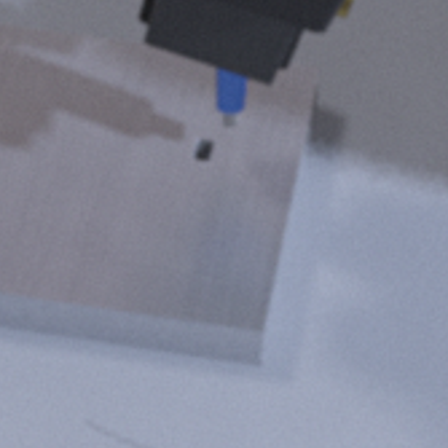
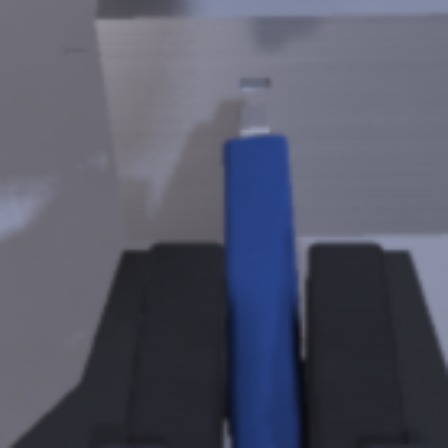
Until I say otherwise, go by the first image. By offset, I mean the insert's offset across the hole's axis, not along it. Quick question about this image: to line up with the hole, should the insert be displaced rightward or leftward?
It should be displaced leftward.
